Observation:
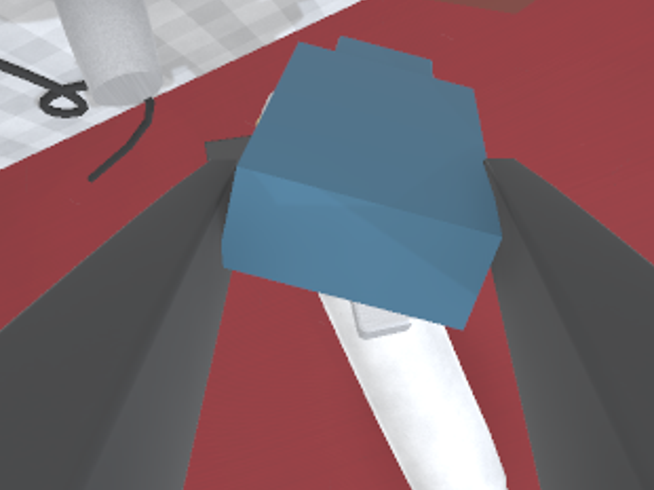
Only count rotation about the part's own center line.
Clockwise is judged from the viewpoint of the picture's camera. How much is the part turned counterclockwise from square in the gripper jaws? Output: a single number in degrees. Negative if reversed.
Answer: -15
